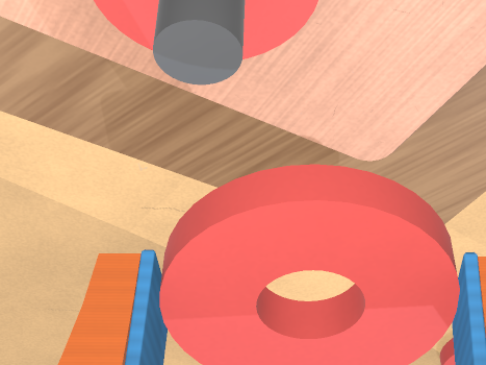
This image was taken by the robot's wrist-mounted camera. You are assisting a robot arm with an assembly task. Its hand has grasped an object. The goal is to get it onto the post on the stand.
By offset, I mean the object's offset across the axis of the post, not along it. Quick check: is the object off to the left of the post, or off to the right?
It's off to the right.
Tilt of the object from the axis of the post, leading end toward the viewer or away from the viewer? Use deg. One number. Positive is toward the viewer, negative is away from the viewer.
-8
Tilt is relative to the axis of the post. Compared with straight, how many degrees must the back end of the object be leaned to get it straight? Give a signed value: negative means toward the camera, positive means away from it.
+8°
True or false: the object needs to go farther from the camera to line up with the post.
False
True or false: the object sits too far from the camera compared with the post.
True
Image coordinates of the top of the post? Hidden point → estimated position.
(198, 53)
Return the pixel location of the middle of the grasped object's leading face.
(309, 268)
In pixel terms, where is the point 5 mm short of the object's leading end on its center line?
(310, 302)
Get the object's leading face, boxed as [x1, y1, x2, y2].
[164, 163, 452, 352]
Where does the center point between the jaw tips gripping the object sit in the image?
(310, 278)
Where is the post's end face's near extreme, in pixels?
(196, 20)
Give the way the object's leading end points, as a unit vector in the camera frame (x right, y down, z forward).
[-0.05, -0.68, 0.73]
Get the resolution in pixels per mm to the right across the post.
7.8
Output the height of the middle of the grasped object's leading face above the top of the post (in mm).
29 mm
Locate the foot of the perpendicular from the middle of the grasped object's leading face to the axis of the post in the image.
(182, 237)
